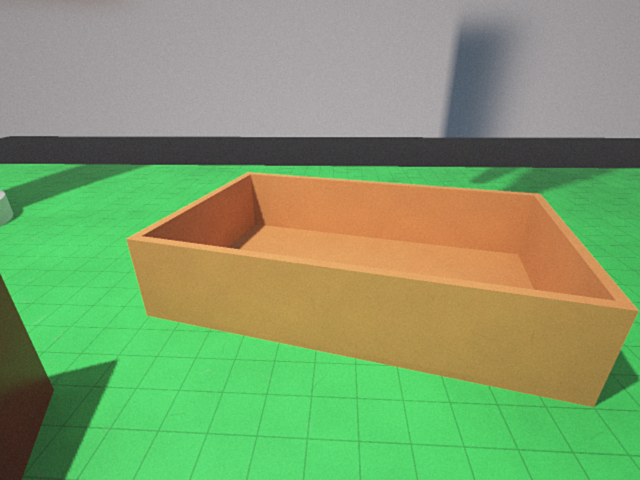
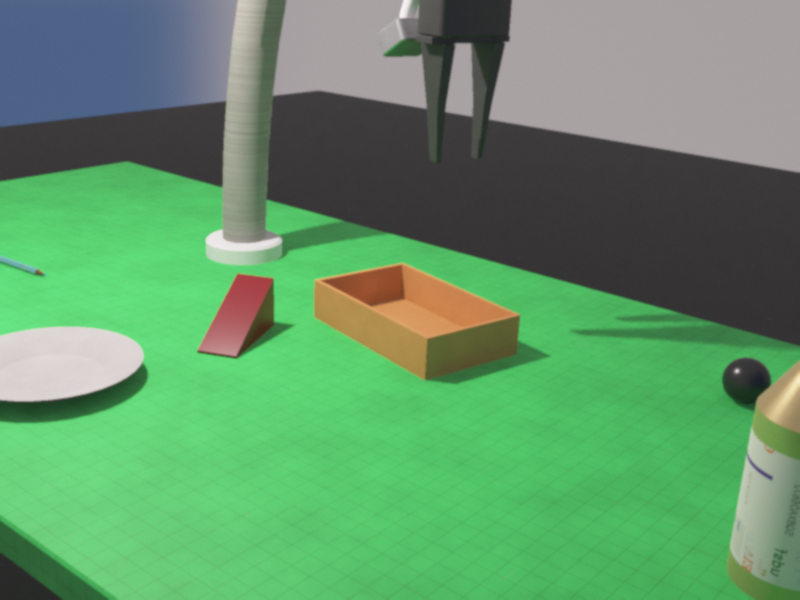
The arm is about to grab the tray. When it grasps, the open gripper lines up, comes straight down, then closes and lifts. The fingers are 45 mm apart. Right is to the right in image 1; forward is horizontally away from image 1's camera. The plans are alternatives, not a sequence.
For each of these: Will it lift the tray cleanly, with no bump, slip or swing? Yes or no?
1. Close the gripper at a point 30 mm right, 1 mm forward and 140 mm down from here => Yes
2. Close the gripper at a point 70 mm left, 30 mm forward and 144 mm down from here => Yes
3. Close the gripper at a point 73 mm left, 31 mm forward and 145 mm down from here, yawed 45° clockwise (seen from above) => No
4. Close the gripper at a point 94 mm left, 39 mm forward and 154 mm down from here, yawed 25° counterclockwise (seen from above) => No
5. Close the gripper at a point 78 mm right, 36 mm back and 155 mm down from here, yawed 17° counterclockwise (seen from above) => No
